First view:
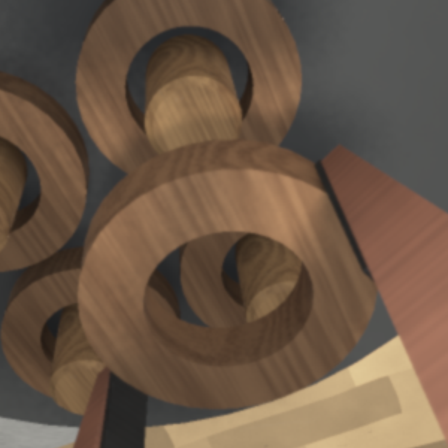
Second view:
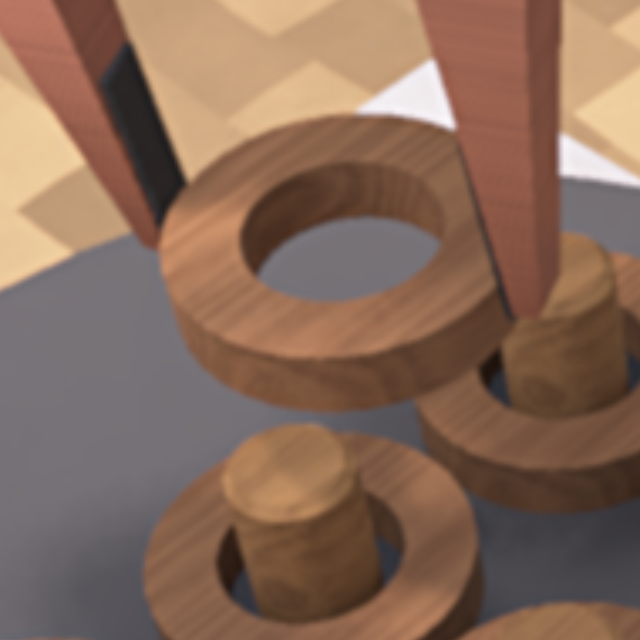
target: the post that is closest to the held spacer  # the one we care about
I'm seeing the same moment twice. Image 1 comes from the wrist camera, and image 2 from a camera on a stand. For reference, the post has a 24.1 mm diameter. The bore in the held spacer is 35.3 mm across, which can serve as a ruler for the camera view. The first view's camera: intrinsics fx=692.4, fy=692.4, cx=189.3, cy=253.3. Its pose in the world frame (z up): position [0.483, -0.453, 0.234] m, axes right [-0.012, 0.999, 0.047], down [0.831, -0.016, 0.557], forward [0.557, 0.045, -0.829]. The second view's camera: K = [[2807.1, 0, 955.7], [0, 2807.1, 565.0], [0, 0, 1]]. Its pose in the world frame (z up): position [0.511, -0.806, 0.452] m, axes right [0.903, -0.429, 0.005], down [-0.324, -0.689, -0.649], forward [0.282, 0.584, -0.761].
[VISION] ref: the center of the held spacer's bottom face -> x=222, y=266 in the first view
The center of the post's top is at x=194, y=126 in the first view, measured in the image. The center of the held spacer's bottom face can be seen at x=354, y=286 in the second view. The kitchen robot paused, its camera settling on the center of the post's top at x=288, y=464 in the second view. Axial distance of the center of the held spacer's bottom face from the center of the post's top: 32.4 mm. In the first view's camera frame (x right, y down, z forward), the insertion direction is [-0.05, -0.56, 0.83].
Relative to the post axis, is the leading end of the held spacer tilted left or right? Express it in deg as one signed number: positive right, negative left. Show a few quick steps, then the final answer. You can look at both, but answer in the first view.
Leading end at x=222, y=266
10 mm back along its center line: x=227, y=293
If it were straight, that would be at x=227, y=293
The difference has a component of 0.0 px left
At about 4.75 px/mm, that's 0.0 / 4.75 = 0.0 mm
Its tail end leans asin(0.0 / 10) = 0° that way
=> 0

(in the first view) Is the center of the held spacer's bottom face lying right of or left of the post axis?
right

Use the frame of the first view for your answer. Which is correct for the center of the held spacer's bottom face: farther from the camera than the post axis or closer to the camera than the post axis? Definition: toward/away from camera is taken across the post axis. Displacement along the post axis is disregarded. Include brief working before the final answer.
The first view: leading end at x=222, y=266, post at x=194, y=126
The second view: leading end at x=354, y=286, post at x=288, y=464
Let g be the gap along the axis, d the offset away from the first view's camera, and s the offset to the right in the first view
s ≈ 2.1 mm
In the first view it looks 31.3 mm out along the axis: 0.4 g + 0.92 d - 0.01 s = 31.3
In the second view it looks 27.7 mm out along the axis: 0.7 g + 0.18 d + 0.69 s = 27.7
Solving: g = 32.4 mm, d = 20.0 mm
=> farther
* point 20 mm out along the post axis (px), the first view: x=198, y=163
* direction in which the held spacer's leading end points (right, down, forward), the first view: [-0.05, -0.56, 0.83]
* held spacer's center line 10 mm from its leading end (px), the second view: x=345, y=244
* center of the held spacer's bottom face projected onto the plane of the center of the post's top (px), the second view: x=382, y=413
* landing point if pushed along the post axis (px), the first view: x=212, y=195

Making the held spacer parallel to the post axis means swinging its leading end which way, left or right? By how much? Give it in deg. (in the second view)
0°

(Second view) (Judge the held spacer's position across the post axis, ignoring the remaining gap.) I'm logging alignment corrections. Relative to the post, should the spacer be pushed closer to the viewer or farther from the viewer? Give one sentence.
It should be pushed closer to the viewer.

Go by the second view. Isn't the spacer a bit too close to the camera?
No
